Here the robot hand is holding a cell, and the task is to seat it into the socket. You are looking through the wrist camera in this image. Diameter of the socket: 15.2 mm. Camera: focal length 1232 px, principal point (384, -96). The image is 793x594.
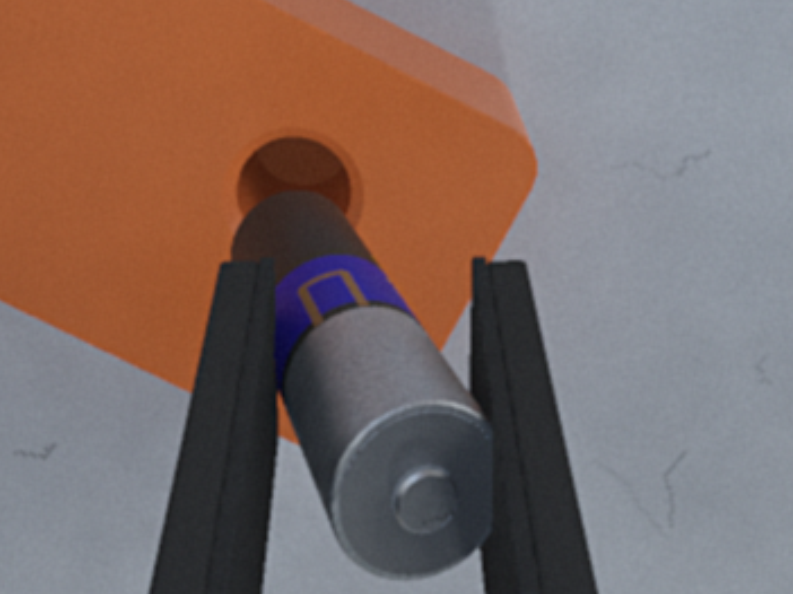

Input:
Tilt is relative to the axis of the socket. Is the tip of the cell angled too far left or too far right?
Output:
Too far left

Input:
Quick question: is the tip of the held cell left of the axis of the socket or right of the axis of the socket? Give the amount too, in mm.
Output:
0.9 mm right

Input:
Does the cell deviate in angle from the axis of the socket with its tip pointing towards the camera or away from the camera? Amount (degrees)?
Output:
4 degrees away

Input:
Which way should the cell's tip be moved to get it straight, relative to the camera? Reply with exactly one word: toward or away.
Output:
toward

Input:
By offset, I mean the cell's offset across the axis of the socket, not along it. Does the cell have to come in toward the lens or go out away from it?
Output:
out

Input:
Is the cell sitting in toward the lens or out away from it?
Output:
in

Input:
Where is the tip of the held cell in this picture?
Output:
(291, 249)

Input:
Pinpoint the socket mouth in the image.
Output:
(292, 196)

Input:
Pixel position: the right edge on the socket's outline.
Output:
(350, 206)

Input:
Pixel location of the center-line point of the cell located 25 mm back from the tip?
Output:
(343, 347)

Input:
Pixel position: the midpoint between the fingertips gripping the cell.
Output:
(373, 348)

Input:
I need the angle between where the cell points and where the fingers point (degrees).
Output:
18

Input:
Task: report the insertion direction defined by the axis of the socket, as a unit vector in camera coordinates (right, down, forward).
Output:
[-0.01, -0.12, 0.99]

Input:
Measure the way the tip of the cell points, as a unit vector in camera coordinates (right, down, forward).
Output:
[-0.27, -0.10, 0.96]

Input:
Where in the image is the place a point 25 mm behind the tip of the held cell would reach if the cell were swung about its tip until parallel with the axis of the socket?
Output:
(274, 356)

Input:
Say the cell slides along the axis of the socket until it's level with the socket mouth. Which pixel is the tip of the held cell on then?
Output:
(301, 188)
